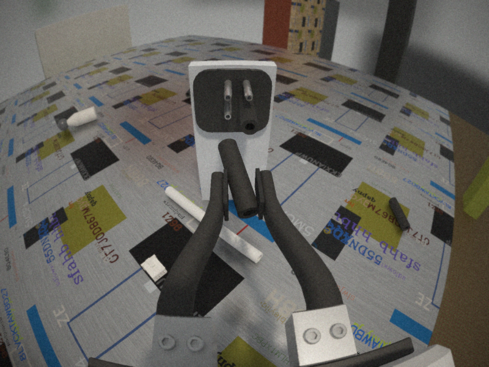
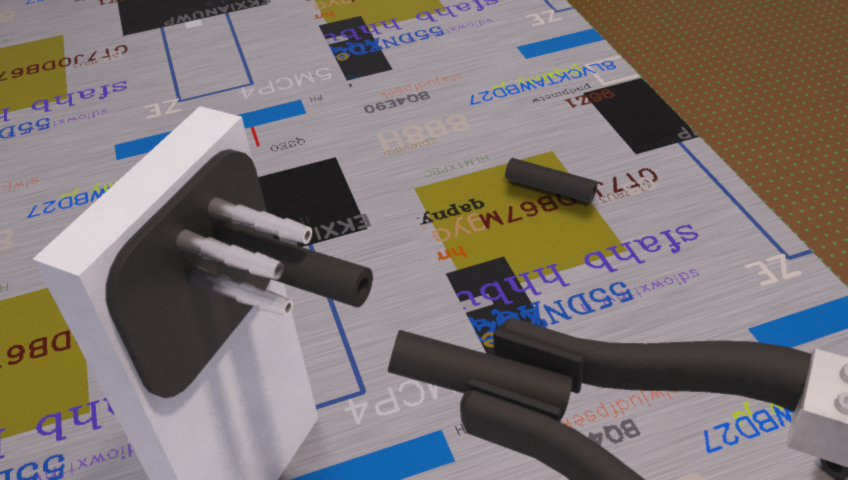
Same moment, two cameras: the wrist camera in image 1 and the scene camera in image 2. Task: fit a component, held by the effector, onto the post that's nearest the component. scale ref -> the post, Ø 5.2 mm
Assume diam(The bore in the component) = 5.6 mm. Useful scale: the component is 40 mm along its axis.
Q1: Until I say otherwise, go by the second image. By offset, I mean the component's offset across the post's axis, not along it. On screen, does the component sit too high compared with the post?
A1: No
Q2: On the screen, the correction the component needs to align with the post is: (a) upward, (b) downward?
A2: (a) upward
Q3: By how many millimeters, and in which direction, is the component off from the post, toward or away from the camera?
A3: 2 mm away from the camera
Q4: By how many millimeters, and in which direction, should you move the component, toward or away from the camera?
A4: 2 mm toward the camera
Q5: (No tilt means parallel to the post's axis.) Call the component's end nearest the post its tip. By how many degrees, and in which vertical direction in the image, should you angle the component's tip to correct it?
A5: 3° up
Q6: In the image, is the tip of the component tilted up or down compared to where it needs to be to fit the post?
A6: down
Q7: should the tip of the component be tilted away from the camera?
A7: yes
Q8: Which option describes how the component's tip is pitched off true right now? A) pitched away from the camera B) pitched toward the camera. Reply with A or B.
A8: B
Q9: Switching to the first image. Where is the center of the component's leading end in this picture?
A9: (227, 144)
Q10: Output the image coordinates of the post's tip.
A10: (227, 116)
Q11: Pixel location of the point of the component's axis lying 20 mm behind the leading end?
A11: (237, 175)
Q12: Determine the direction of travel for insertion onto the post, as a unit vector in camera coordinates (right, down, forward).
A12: [-0.06, -0.69, 0.73]
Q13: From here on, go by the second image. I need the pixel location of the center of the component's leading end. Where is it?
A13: (393, 350)
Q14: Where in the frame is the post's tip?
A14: (288, 307)
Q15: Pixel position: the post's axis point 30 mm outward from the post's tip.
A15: (400, 346)
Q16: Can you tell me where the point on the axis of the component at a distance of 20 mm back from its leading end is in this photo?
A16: (478, 374)
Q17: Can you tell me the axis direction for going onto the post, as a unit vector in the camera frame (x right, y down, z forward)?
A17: [-0.90, -0.26, 0.35]
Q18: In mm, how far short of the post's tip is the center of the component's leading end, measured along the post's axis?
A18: 28 mm
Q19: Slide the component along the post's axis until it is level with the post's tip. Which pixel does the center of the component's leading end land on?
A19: (288, 314)
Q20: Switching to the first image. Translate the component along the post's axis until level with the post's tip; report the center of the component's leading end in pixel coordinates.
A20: (227, 119)
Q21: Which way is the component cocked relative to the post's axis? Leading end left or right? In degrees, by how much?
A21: 14° left
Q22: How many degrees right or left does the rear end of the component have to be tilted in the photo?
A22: 14° left.
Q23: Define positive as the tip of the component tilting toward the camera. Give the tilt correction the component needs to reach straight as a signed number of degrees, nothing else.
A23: -14
